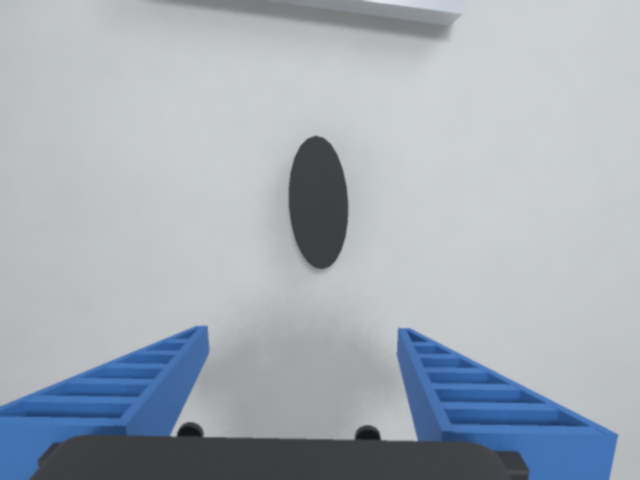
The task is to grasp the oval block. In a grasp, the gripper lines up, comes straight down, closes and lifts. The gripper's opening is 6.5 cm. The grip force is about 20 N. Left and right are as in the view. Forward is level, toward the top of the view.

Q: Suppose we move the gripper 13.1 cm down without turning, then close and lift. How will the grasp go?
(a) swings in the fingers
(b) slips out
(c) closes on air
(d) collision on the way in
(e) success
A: e

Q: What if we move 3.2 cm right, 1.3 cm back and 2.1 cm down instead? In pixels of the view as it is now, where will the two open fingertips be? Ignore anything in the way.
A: [305, 343] and [468, 345]
